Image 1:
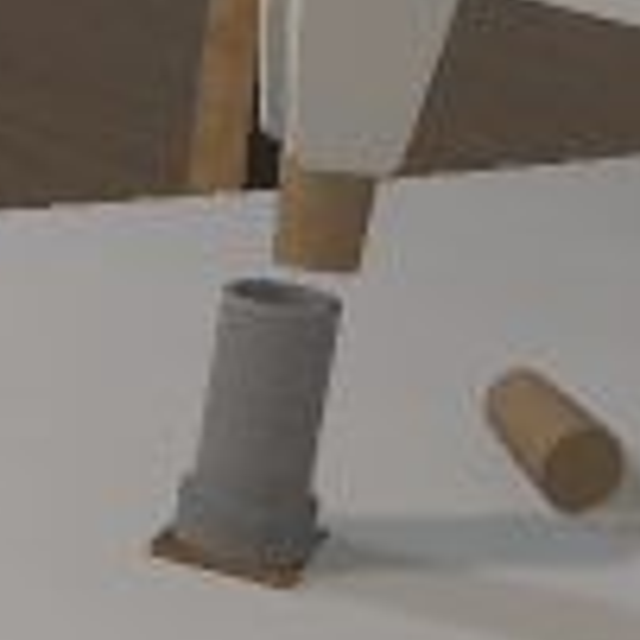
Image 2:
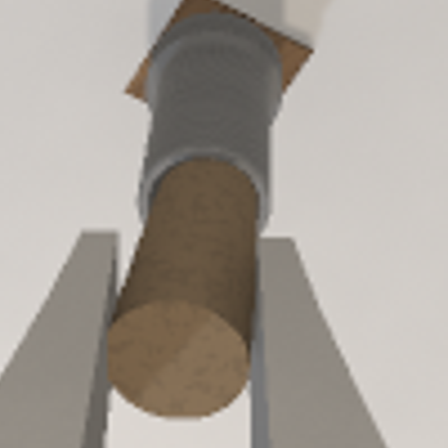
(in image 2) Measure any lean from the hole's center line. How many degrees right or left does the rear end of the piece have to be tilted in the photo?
3.8° right.
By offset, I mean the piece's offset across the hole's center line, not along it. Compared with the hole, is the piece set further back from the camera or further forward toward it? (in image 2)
Further forward
